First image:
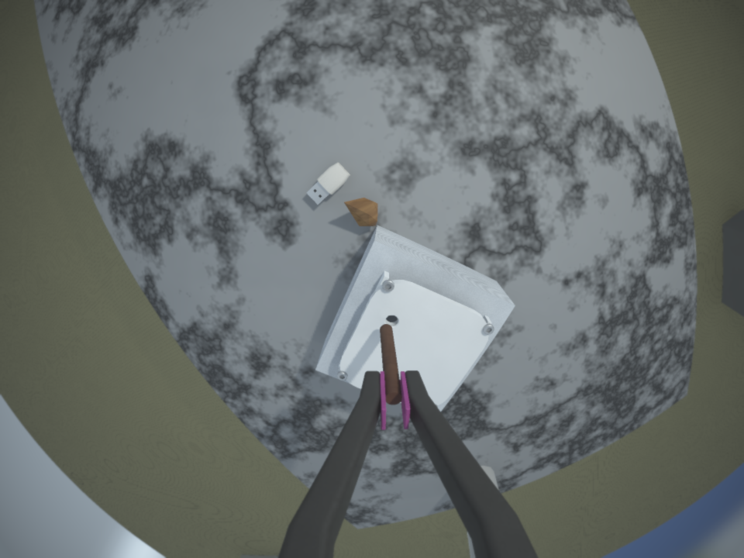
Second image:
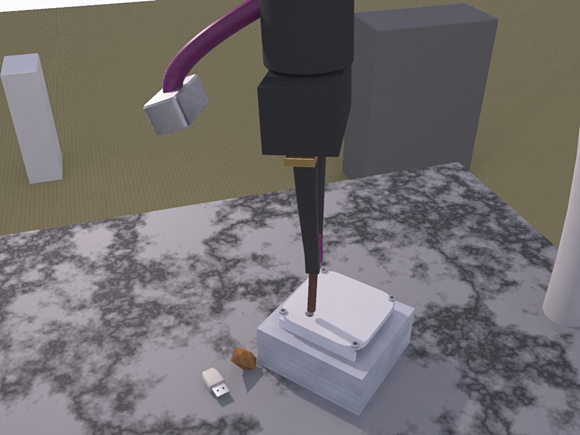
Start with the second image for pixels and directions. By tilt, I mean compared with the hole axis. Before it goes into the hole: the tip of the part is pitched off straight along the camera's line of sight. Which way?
Toward the lens

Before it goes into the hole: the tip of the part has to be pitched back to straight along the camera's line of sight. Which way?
Away from the lens

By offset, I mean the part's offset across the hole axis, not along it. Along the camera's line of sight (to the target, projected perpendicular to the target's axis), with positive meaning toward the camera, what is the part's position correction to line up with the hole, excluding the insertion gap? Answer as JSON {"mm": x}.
{"mm": -3}

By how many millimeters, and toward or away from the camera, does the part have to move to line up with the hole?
3 mm away from the camera.

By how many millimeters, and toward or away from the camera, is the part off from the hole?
3 mm toward the camera.

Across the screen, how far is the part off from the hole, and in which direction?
1 mm to the right

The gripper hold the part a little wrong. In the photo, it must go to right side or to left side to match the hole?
Left side

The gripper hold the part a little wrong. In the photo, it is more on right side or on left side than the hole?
Right side
